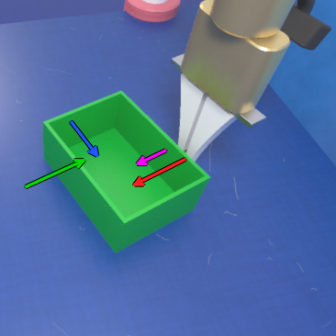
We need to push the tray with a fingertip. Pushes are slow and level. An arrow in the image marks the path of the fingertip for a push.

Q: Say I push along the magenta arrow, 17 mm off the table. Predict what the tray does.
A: It slides along with almost no turn.
